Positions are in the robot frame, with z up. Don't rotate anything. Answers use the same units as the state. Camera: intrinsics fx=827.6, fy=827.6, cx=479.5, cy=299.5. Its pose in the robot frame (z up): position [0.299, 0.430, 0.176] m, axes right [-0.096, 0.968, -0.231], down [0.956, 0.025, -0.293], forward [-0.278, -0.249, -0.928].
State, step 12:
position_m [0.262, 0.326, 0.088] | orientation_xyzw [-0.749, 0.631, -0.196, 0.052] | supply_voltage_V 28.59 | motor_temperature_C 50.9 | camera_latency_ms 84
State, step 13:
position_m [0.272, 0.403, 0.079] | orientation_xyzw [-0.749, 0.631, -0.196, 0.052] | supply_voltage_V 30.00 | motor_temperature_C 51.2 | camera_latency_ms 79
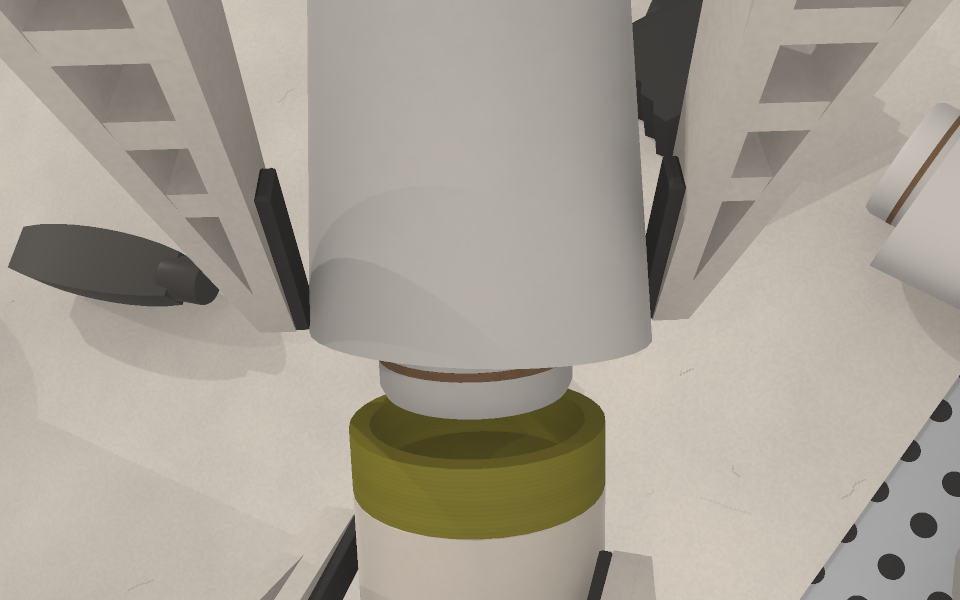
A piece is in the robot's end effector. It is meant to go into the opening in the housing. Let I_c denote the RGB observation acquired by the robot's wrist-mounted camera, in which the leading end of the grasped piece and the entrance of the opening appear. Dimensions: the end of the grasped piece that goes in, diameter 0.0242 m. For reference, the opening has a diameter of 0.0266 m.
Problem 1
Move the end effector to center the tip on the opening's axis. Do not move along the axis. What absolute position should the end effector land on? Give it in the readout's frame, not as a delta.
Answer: [0.273, 0.404, 0.081]

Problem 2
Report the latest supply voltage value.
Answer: 30.00 V

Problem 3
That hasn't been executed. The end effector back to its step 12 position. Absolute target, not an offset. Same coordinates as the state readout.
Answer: [0.262, 0.326, 0.088]

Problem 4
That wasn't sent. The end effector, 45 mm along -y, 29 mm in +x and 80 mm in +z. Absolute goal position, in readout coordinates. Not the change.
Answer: [0.301, 0.358, 0.159]
